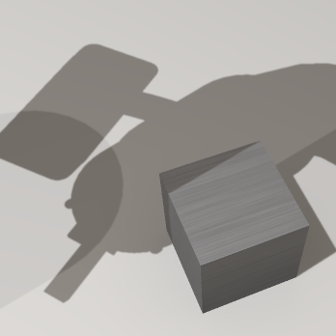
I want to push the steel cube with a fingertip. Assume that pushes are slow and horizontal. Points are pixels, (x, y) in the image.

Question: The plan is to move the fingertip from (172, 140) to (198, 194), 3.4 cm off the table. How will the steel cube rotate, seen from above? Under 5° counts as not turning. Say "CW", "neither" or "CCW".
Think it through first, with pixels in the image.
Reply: In the image, it goes mostly down.
The center of mass is at (231, 227). Projected to the push's height, it's at (232, 211).
The push's line passes left of the center of mass.
Pushing down, left of the center of mass, turns it counterclockwise.
Answer: CCW
